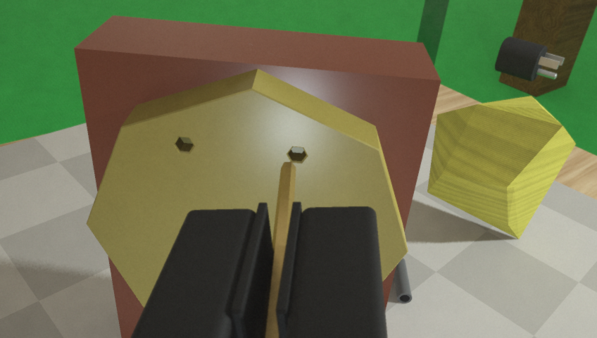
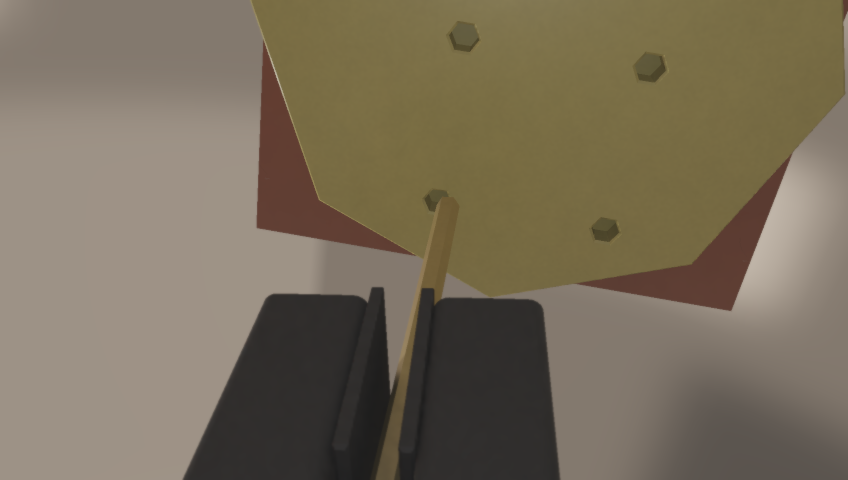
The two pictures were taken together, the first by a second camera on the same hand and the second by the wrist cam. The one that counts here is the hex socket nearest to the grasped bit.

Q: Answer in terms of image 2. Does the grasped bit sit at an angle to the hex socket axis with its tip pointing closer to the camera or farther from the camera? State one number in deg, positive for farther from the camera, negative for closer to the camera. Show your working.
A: Tip at (448, 204)
30 mm back along its center line: (418, 338)
If it were straight, that would be at (426, 311)
The difference has a component of 29.6 px farther from the camera
At about 7.11 px/mm, that's 29.6 / 7.11 = 4.2 mm
Its rear end leans asin(4.2 / 30) = 8° that way, so its tip points closer to the camera
Final answer: -8

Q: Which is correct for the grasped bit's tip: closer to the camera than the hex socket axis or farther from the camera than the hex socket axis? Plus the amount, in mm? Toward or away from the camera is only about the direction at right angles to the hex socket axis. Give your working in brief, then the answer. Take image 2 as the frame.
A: Image 2: tip at (448, 204), hex socket at (437, 202)
Image 1: tip at (288, 167), hex socket at (297, 155)
Let g be the gap along the axis, d the offset away from image 2's camera, and s the offset to the right in image 2
s ≈ 1.7 mm
In image 2 it looks 0.0 mm out along the axis: 0.42 g + 0.91 d - 0.02 s = 0.0
In image 1 it looks 3.0 mm out along the axis: 0.52 g - 0.85 d - 0.04 s = 3.0
Solving: g = 3.4 mm, d = -1.5 mm
Final answer: 1.5 mm closer

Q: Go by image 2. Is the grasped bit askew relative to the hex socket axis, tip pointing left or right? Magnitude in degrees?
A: 0°

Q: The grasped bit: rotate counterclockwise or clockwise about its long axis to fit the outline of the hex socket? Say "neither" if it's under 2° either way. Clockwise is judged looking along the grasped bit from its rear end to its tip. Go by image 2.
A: clockwise
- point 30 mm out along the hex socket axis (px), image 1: (290, 239)
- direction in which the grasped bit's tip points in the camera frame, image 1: [0.02, -0.42, 0.91]
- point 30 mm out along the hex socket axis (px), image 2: (413, 304)
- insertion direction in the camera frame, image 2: [0.11, -0.45, 0.89]
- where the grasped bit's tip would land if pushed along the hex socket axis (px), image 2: (450, 195)
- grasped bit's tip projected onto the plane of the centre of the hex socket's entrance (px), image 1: (289, 159)

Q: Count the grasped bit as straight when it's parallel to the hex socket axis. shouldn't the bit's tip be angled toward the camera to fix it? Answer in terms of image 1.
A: yes
